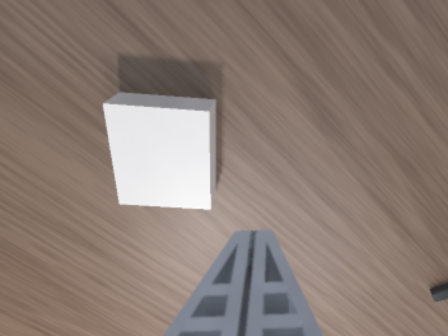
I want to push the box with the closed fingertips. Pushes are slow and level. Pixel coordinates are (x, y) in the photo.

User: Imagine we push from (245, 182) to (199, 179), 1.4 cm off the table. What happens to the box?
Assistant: It slides, and turns clockwise by about 10° (seen from above).
